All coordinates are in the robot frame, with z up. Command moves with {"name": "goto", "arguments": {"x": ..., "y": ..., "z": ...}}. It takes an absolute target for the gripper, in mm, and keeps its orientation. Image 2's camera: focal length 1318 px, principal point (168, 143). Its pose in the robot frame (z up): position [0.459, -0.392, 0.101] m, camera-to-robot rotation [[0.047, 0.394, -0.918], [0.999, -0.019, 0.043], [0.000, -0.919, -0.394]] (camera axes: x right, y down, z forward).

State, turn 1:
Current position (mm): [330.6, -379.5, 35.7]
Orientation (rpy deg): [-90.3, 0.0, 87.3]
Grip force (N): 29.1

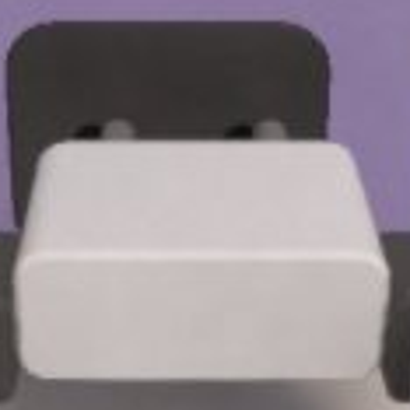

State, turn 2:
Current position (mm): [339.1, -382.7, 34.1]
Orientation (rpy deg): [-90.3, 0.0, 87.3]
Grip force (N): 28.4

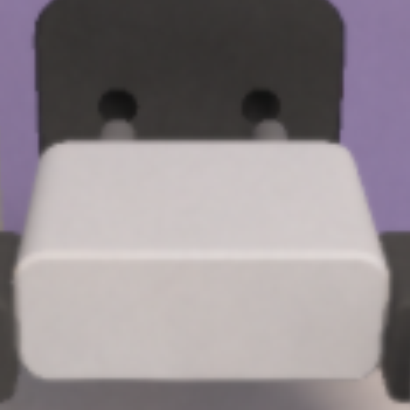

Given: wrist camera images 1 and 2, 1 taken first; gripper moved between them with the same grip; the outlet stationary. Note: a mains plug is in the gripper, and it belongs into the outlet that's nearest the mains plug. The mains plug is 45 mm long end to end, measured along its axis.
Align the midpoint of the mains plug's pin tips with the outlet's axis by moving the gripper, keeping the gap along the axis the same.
{"name": "goto", "arguments": {"x": 339.1, "y": -383.1, "z": 33.9}}
